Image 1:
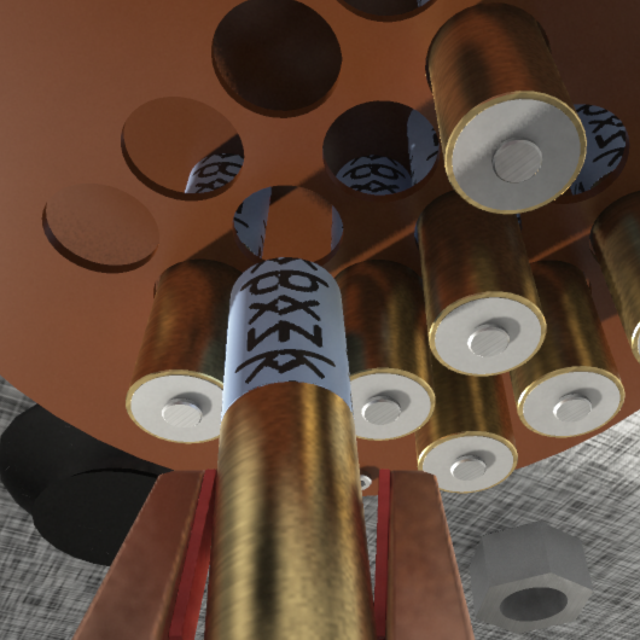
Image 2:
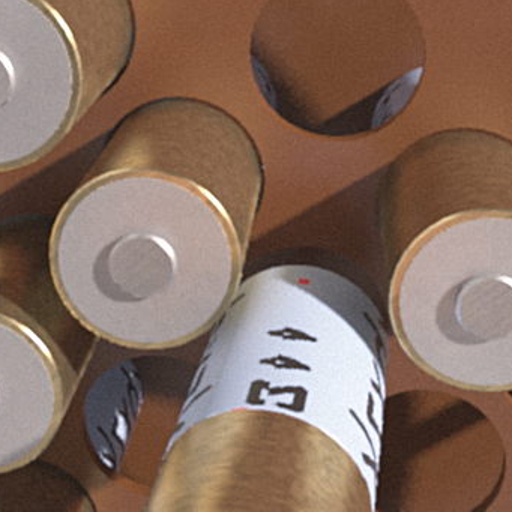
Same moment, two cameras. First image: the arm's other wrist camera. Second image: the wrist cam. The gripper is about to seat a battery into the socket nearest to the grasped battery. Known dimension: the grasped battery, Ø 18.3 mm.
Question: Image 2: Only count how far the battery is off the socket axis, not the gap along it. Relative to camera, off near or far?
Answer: Near

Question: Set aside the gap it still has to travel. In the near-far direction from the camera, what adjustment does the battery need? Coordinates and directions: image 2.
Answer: Move it farther from the camera.

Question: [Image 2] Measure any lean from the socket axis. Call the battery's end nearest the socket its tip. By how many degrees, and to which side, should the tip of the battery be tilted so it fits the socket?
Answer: 4° to the left

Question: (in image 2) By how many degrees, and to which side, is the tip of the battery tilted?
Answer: 4° to the right

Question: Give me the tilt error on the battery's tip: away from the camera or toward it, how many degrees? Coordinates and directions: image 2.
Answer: Toward the camera, 4°

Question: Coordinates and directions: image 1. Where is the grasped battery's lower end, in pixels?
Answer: (286, 300)

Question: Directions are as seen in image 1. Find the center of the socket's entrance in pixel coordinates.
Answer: (288, 231)

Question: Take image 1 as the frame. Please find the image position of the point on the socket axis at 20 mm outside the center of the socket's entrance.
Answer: (280, 307)

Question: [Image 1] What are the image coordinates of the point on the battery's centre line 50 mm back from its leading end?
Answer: (290, 564)

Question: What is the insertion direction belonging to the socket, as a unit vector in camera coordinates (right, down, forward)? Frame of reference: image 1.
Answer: [-0.06, -0.65, 0.76]

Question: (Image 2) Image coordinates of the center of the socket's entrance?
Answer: (304, 324)

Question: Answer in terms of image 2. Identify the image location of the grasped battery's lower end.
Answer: (301, 342)

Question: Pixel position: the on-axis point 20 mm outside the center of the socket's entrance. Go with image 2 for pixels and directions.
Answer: (298, 403)

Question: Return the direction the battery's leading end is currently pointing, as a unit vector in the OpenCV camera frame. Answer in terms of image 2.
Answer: [0.19, -0.32, 0.93]

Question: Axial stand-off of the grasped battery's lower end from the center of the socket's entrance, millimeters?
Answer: 14.0 mm

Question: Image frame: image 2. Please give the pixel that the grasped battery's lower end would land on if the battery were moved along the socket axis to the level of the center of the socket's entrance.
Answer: (305, 292)

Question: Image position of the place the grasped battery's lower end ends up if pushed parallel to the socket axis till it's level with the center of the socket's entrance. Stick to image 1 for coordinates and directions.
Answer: (291, 248)

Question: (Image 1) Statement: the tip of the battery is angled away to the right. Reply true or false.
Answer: false

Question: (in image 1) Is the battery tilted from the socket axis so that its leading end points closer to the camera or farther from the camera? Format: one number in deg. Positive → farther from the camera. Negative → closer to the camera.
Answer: +4

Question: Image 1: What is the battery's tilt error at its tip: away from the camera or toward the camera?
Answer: The tip is off by 4° away from the camera.
